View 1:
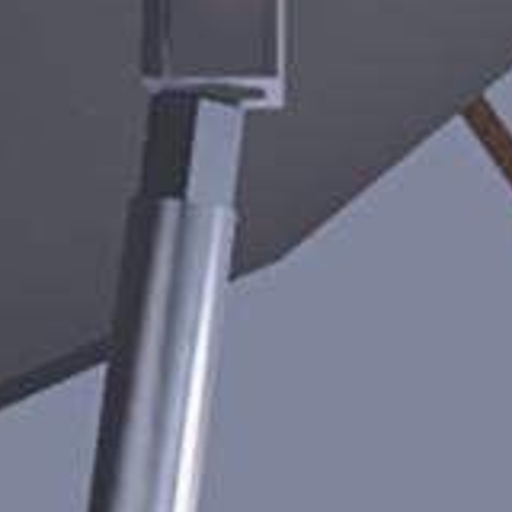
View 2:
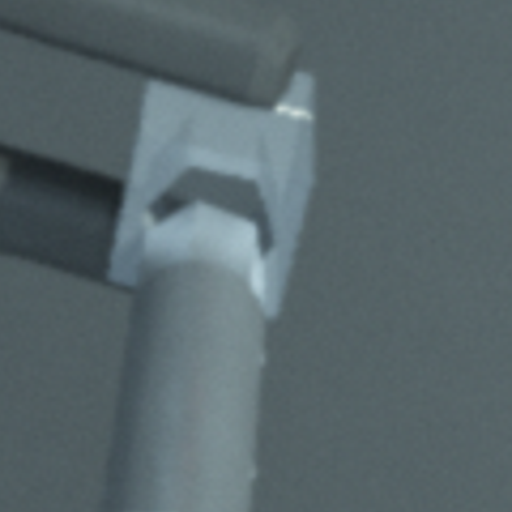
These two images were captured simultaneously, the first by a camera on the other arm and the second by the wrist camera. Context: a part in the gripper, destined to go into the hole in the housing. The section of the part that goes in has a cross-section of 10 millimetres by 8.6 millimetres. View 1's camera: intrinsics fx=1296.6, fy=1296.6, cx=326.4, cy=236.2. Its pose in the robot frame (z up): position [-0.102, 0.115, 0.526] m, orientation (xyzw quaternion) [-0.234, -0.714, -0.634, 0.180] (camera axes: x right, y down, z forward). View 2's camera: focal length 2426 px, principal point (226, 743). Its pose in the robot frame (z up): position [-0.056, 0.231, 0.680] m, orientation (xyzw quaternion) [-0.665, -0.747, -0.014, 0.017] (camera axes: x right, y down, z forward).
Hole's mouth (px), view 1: (216, 93)
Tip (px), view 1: (196, 100)
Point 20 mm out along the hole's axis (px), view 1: (214, 307)
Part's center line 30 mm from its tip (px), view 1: (154, 420)
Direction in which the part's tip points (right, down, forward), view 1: [0.12, -0.99, 0.08]
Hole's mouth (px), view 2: (209, 229)
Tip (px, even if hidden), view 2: (205, 254)
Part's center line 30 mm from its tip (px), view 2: (179, 471)
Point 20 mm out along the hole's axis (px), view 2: (199, 335)
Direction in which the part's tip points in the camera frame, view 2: [0.05, -0.65, 0.76]
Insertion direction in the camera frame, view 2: [0.03, -0.55, 0.83]
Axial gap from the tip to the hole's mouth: 0.6 mm
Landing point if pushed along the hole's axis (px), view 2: (205, 251)
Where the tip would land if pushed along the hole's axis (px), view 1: (196, 93)
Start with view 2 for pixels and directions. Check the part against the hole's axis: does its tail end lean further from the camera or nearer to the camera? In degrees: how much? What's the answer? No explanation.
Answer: Further, 7°
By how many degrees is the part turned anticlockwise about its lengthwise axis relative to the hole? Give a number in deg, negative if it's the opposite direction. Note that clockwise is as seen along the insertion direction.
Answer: -10
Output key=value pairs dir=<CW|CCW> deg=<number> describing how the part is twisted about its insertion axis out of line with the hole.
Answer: dir=CW deg=10
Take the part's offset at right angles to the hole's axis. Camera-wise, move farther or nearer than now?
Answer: Nearer
